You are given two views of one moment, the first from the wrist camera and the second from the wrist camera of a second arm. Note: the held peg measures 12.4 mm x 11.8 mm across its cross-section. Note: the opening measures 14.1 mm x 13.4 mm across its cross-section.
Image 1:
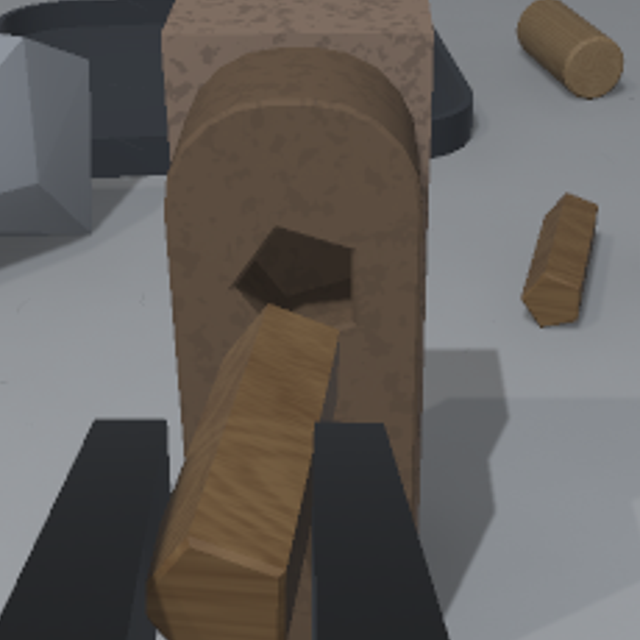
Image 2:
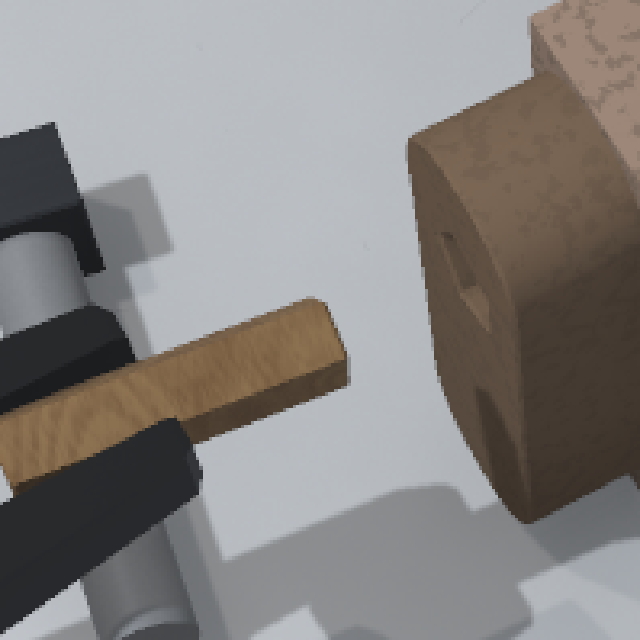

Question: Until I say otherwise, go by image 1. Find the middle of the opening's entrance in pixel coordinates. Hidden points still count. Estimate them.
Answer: (299, 288)
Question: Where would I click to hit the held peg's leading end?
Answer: (288, 358)
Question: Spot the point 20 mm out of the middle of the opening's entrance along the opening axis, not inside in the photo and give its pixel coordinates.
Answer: (291, 374)
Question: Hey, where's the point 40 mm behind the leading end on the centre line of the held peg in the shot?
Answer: (223, 579)
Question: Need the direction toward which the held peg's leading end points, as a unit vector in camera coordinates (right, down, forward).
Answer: [0.10, -0.51, 0.86]
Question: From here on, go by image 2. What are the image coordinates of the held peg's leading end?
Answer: (334, 336)
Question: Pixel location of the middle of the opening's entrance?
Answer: (464, 279)
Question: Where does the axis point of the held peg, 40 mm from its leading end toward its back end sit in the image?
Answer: (33, 451)
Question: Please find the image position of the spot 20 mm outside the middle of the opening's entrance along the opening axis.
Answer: (325, 348)
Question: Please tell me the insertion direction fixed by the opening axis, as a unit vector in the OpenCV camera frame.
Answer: [0.87, -0.46, 0.18]
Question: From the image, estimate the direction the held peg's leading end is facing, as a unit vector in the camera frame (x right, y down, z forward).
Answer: [0.91, -0.37, 0.21]
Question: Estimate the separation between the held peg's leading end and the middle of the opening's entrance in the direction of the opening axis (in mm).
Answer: 18 mm
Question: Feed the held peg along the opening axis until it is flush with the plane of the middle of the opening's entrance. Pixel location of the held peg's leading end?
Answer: (462, 273)
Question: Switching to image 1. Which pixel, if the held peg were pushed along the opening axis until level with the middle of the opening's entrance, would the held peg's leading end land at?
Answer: (295, 280)
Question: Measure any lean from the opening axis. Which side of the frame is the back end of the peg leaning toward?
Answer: Left
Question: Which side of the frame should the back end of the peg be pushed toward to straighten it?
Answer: Right
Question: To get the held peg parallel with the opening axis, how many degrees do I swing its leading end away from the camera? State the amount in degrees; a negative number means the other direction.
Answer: -2.7
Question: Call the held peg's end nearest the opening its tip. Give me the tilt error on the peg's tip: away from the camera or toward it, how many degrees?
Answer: Away from the camera, 2.7°
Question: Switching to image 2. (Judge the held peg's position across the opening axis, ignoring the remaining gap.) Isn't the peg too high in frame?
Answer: Yes
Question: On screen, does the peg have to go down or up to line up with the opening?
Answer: Down
